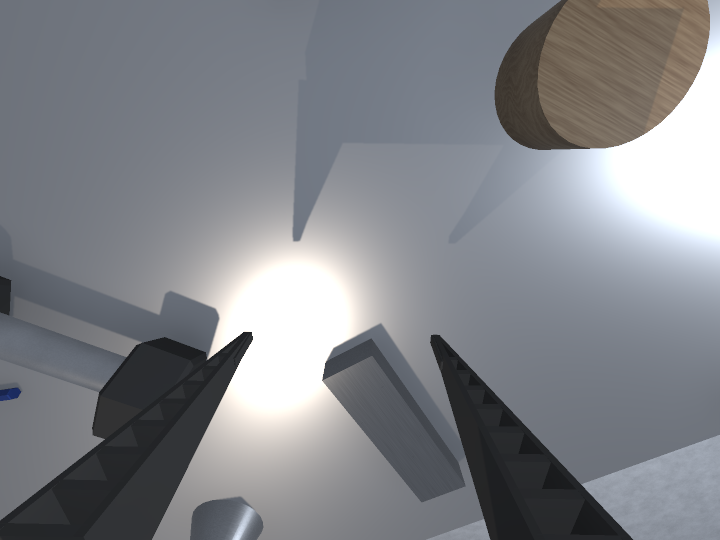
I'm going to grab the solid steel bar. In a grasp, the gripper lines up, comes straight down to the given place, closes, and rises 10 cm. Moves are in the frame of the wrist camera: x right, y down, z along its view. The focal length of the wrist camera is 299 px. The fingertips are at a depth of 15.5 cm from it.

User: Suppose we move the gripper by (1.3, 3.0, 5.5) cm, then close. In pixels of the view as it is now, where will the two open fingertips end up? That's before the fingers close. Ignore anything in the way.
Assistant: (299, 360) and (430, 362)

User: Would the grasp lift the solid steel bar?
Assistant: No

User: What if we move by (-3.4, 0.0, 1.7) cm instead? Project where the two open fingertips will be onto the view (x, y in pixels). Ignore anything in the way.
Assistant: (204, 329) and (364, 331)

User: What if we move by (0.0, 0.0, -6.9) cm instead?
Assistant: (166, 388) and (487, 394)

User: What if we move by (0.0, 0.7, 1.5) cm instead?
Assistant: (262, 341) and (424, 344)

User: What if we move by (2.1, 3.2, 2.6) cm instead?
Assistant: (303, 379) and (455, 382)

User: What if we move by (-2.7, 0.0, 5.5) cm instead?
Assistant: (242, 318) and (373, 320)

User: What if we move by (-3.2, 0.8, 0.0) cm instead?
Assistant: (191, 351) and (368, 354)

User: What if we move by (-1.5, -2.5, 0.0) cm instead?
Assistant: (224, 287) and (401, 290)
